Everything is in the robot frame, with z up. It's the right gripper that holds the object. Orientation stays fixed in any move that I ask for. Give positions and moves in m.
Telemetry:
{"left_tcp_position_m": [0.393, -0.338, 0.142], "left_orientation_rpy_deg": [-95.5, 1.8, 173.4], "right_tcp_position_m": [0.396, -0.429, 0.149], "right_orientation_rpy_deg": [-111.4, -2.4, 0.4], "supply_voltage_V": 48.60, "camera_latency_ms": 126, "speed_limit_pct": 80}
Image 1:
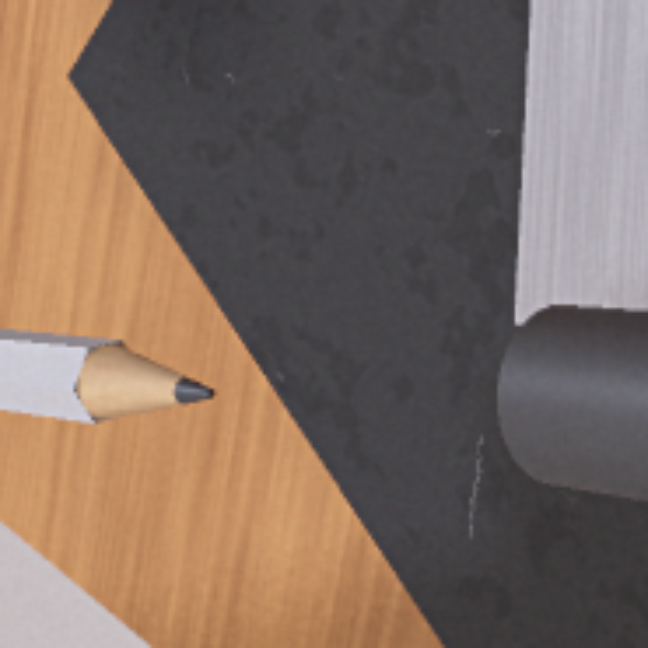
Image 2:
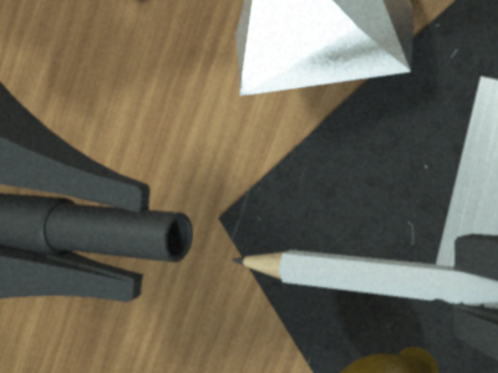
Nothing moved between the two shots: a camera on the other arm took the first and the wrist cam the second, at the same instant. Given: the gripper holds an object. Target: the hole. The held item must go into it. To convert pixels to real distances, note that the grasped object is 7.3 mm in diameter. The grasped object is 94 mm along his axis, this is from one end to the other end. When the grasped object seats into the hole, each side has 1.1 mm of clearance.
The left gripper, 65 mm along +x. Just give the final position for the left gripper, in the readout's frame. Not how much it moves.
[0.458, -0.338, 0.142]
